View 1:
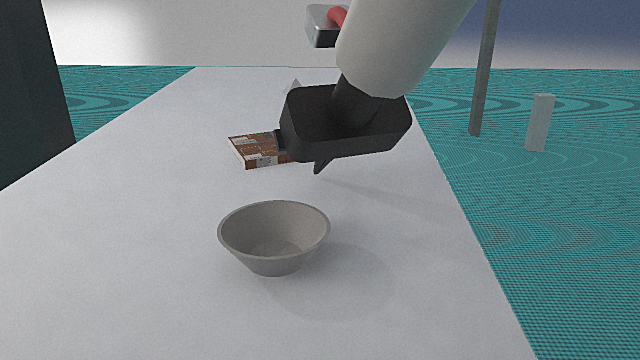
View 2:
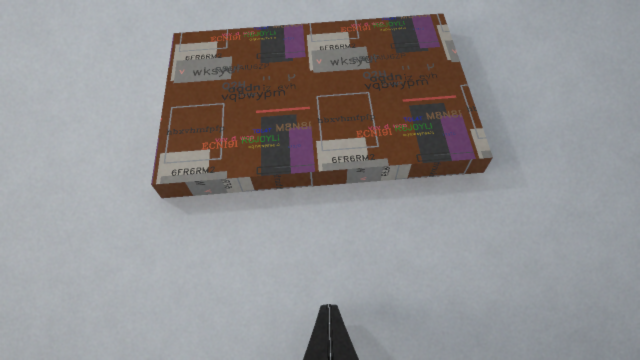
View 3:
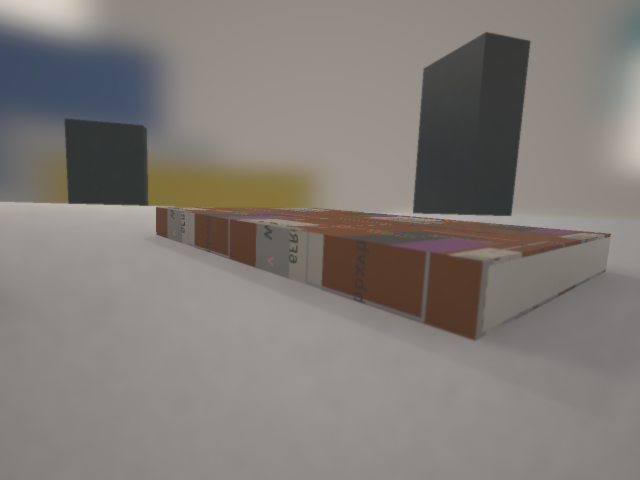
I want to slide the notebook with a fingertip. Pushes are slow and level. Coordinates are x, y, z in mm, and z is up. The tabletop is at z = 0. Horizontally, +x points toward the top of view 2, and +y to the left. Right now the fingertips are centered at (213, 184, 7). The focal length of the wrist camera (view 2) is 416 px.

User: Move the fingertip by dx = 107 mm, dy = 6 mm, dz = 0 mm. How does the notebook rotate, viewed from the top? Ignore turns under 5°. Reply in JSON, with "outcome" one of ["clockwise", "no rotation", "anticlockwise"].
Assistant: {"outcome": "no rotation"}

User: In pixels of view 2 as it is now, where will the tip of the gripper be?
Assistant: (314, 97)

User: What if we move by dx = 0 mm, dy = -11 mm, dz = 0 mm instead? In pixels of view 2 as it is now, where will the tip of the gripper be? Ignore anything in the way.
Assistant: (358, 308)

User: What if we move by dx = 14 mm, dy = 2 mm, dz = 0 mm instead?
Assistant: (322, 273)

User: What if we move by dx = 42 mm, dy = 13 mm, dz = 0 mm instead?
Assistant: (297, 210)
